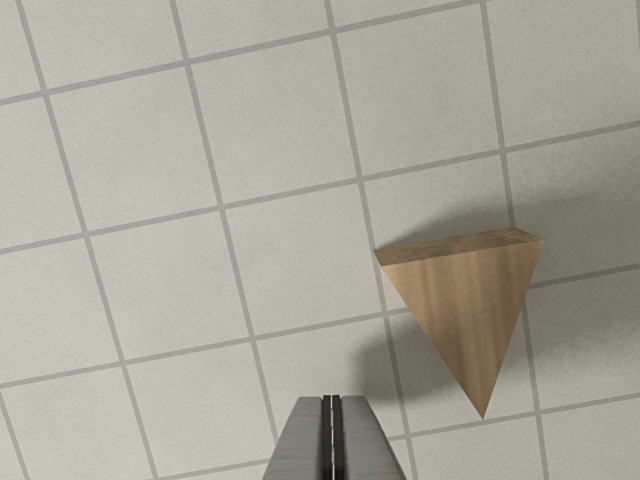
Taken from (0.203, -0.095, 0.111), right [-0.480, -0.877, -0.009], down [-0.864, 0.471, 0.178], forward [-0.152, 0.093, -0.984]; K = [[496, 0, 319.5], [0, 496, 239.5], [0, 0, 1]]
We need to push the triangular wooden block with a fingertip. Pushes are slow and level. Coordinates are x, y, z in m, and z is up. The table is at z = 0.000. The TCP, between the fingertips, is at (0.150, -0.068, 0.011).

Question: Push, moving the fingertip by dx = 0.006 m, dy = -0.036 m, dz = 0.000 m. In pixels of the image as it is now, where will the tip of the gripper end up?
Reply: (467, 329)

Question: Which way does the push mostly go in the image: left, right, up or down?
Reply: right

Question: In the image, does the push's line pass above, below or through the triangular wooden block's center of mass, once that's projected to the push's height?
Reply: Below it

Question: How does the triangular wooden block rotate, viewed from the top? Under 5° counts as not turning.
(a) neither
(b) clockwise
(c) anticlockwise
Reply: c

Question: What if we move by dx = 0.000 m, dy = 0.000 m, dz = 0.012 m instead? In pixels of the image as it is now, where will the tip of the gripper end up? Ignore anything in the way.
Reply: (333, 455)
